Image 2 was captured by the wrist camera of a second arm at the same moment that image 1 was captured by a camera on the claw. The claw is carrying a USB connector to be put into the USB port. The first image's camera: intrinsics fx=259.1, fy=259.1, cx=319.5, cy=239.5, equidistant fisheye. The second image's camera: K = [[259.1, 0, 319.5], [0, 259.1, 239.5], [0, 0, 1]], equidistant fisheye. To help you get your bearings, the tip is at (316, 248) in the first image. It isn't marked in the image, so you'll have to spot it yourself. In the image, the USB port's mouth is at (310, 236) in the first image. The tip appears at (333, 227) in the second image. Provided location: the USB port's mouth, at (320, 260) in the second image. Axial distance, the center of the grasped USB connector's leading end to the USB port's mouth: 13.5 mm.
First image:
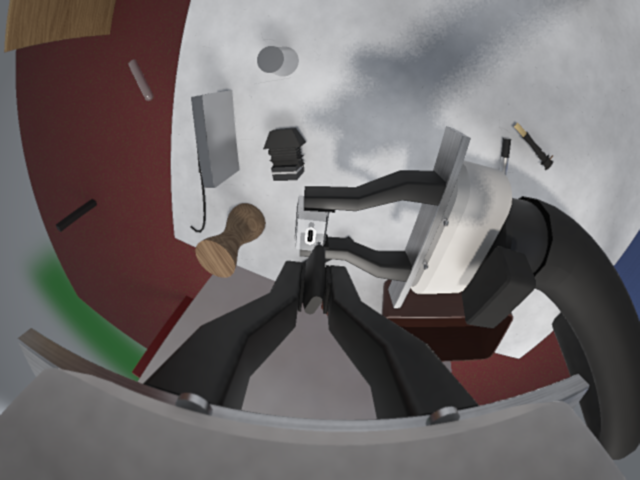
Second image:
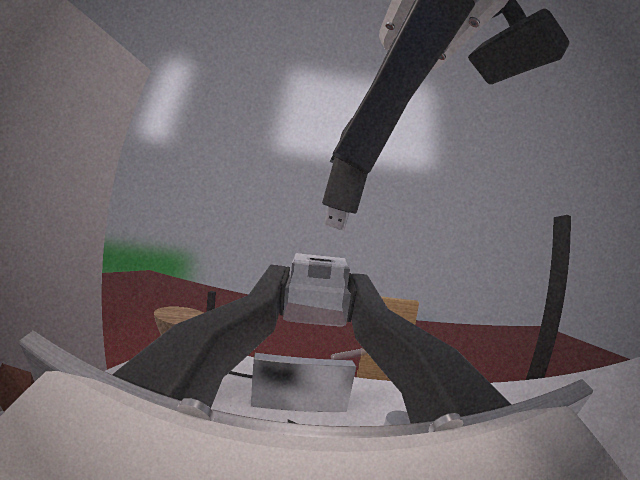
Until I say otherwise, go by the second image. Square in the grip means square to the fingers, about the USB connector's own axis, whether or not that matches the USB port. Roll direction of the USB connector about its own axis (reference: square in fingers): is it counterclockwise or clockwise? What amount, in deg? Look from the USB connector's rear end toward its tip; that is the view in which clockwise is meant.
Clockwise, 20°
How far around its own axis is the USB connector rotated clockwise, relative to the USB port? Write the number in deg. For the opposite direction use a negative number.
20
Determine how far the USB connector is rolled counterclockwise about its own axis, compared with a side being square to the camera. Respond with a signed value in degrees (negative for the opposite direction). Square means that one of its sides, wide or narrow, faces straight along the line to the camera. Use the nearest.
-15
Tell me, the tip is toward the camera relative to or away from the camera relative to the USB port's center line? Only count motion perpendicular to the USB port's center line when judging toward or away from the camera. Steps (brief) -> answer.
The second image: tip at (333, 227), USB port at (320, 260)
The first image: tip at (316, 248), USB port at (310, 236)
Let g be the gap along the axis, d the offset away from the second image's camera, and s the offset to the right in the second image
s ≈ 3.3 mm
In the second image it looks 12.3 mm out along the axis: 0.97 g + 0.24 d = 12.3
In the first image it looks 3.4 mm across the axis (right is positive): -1.0 d + 0.07 s = 3.4
Solving: g = 13.5 mm, d = -3.2 mm
=> Toward
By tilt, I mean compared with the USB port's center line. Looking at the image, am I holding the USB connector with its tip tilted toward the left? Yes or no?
Yes
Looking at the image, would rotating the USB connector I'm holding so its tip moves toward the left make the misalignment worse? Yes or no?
Yes
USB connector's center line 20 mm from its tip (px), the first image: (314, 271)
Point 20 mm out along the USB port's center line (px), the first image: (307, 260)
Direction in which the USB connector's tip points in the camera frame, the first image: [0.01, -0.48, 0.88]
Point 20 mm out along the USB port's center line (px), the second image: (326, 208)
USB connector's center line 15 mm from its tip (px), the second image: (344, 187)
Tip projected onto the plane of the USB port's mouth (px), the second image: (329, 263)
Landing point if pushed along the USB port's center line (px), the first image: (317, 232)
